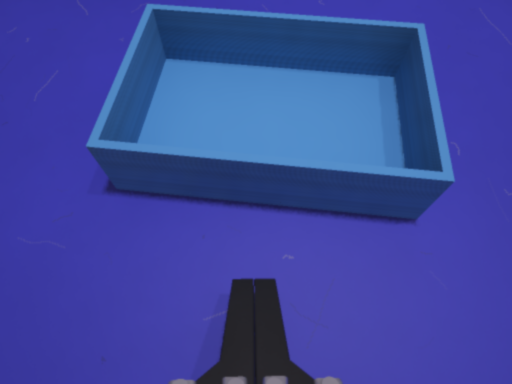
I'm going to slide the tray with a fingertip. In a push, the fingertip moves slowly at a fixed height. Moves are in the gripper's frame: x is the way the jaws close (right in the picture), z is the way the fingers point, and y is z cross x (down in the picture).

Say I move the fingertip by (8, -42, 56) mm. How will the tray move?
It slides along with almost no turn.
